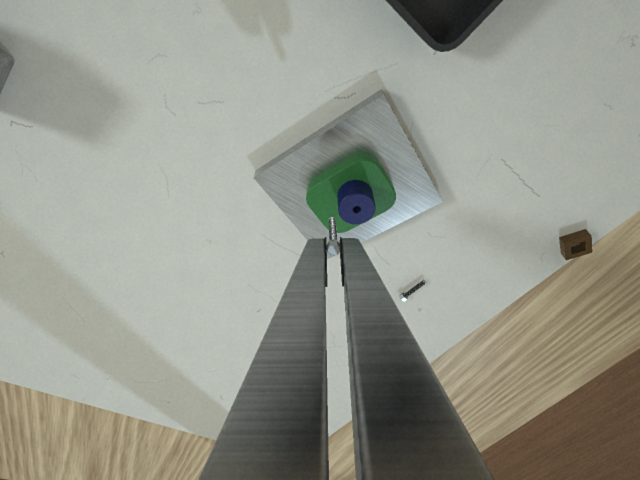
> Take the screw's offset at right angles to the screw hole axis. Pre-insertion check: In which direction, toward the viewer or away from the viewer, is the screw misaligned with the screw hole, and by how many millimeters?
Toward the viewer, 8.7 mm
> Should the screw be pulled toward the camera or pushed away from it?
pushed
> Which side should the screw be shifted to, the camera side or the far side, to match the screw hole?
The far side, 8.7 mm.
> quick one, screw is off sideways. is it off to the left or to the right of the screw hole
to the left
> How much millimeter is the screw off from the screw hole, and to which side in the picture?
10.8 mm to the left
